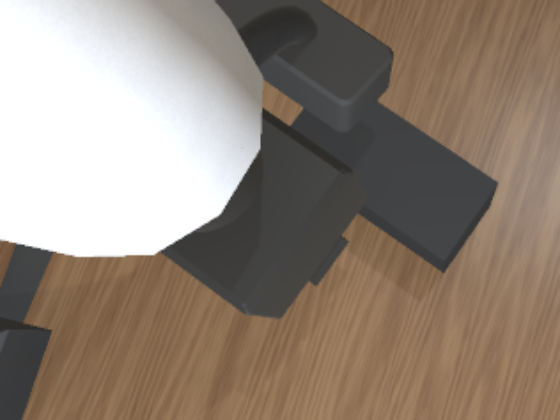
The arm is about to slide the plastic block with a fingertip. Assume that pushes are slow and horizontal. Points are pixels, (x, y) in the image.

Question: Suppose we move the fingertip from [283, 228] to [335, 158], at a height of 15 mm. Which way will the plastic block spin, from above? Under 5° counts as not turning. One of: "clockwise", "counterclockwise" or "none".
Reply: clockwise
